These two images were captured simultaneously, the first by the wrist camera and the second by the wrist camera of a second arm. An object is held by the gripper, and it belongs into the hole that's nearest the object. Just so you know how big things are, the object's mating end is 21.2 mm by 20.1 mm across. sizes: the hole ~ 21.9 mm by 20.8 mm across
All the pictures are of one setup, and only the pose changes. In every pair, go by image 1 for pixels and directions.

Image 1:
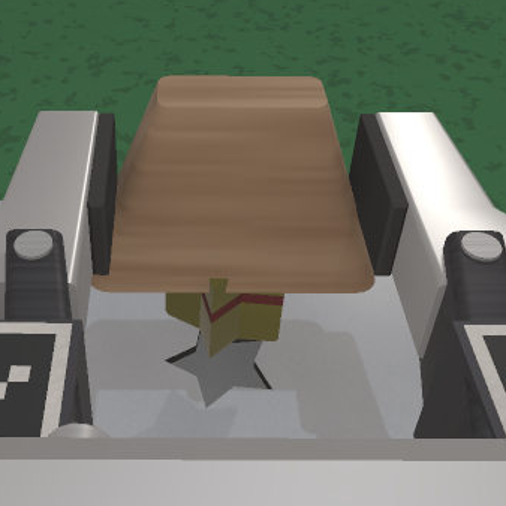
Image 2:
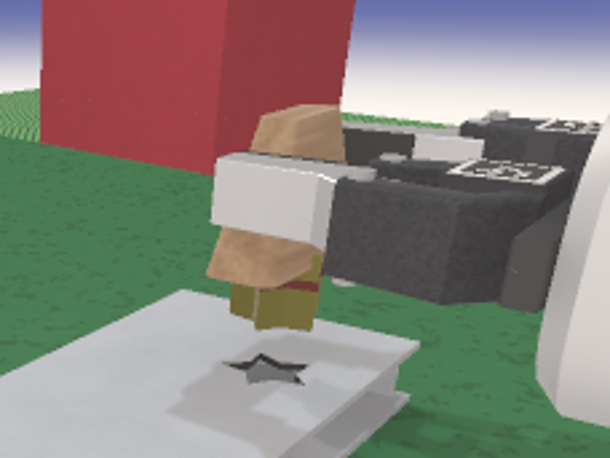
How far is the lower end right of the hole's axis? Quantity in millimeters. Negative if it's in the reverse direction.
0

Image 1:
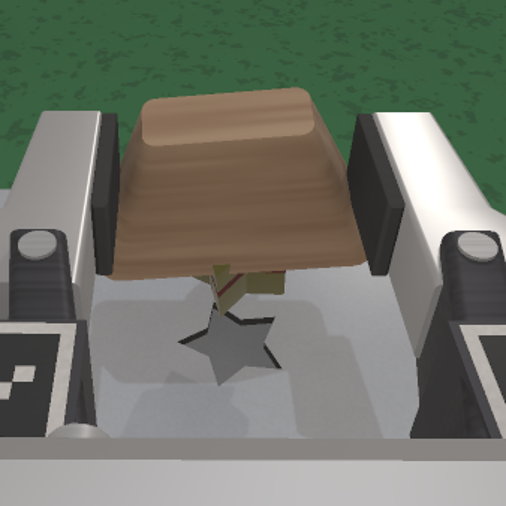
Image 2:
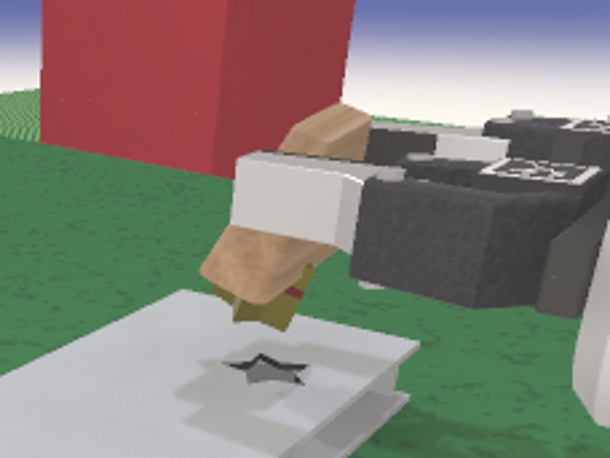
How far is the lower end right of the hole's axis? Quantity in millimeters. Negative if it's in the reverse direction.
-1

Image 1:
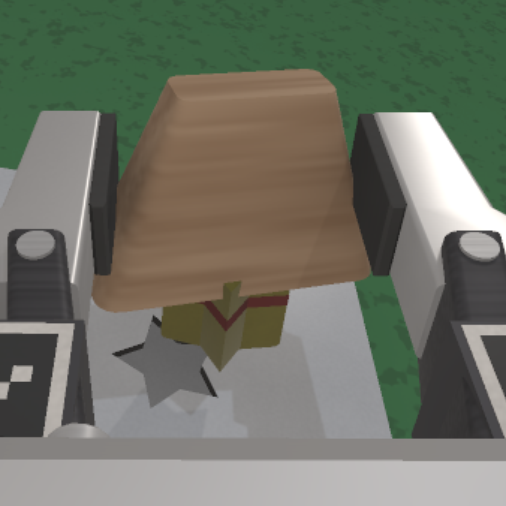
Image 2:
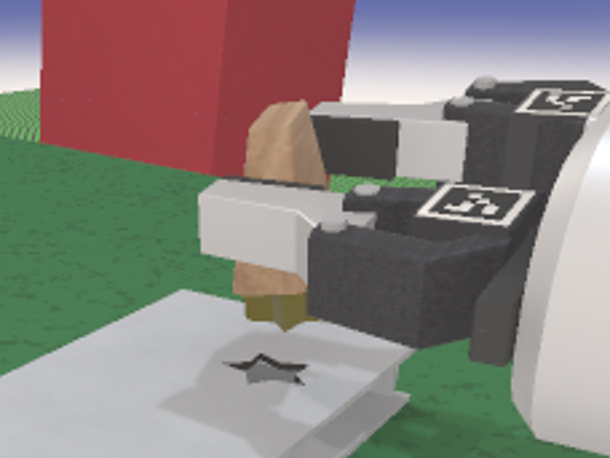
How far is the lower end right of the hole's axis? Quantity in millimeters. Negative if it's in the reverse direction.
7

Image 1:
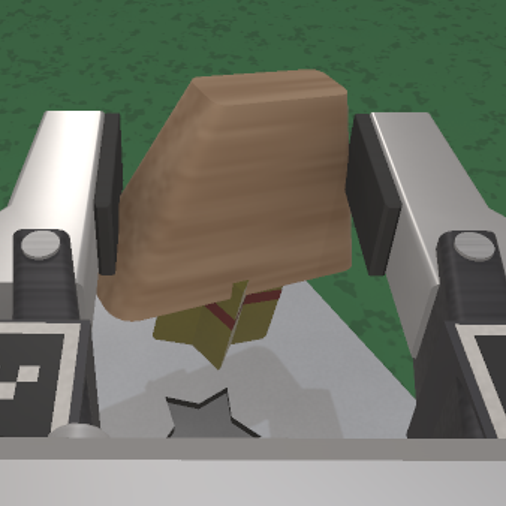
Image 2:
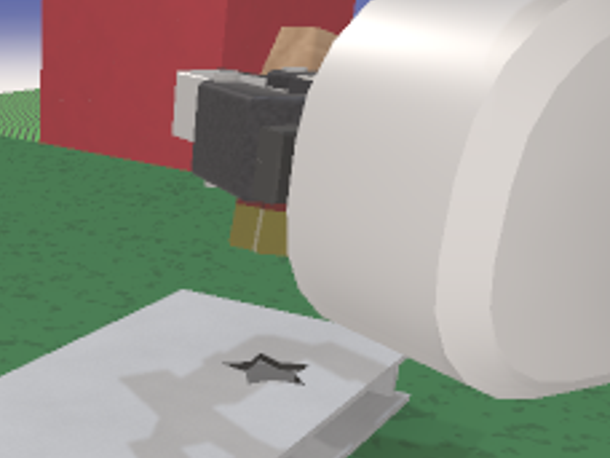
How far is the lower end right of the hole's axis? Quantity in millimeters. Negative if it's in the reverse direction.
-1

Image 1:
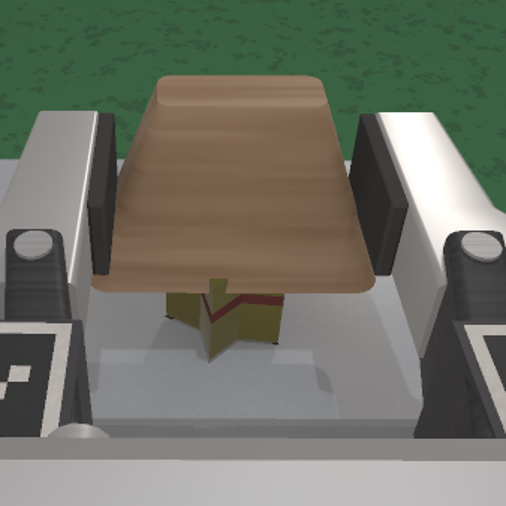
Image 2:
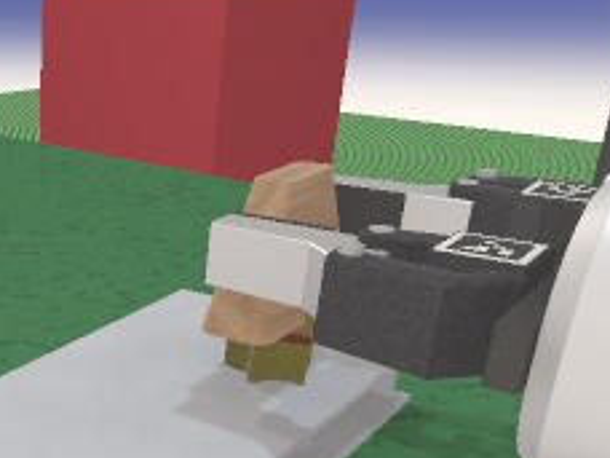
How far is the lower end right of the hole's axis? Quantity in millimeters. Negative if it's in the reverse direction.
0

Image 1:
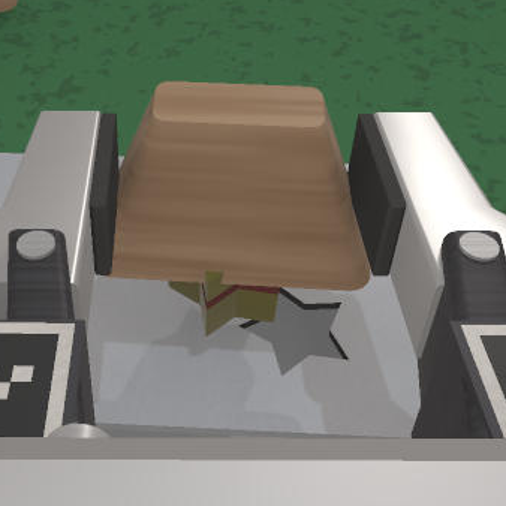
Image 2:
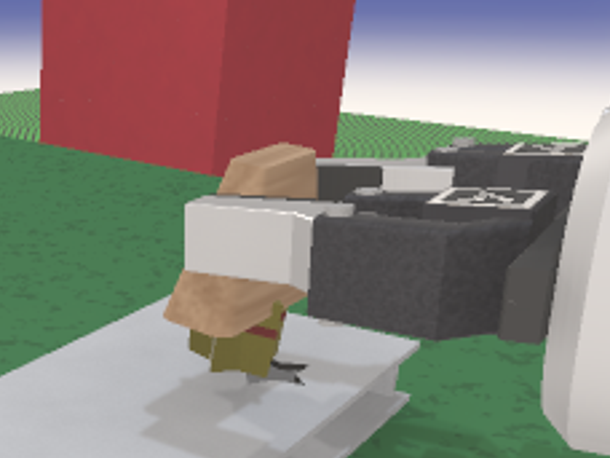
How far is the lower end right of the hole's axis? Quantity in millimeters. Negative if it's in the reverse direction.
-14
